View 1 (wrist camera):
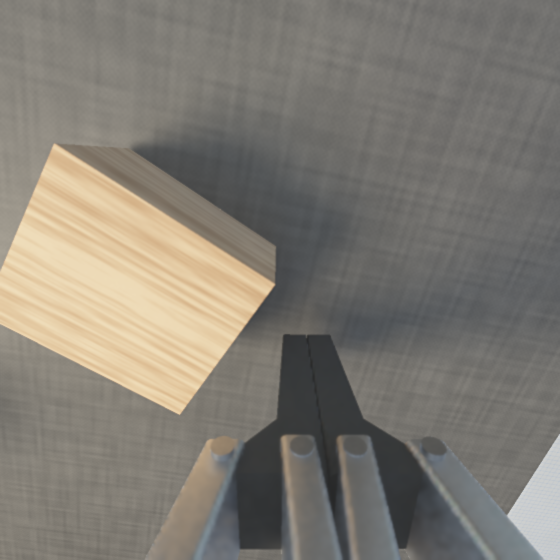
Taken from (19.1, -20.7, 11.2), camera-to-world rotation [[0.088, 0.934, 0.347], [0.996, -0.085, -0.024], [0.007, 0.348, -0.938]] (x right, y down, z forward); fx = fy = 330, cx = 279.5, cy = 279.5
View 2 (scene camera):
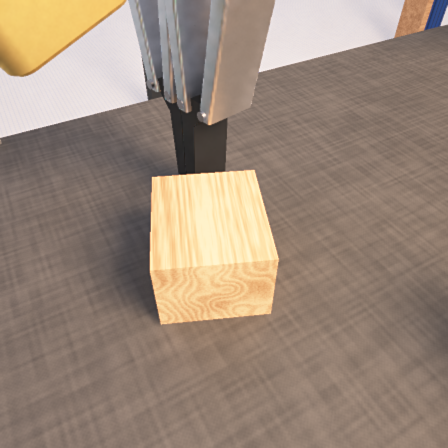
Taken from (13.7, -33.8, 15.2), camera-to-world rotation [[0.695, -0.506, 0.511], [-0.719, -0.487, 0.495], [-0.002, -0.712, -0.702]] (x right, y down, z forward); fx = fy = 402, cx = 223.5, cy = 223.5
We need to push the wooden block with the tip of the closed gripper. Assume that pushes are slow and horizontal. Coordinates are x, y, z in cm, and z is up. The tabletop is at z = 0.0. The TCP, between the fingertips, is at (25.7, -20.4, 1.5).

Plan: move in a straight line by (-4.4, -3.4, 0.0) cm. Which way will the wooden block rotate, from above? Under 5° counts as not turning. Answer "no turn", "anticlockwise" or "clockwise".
anticlockwise

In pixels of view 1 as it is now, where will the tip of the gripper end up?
(184, 246)
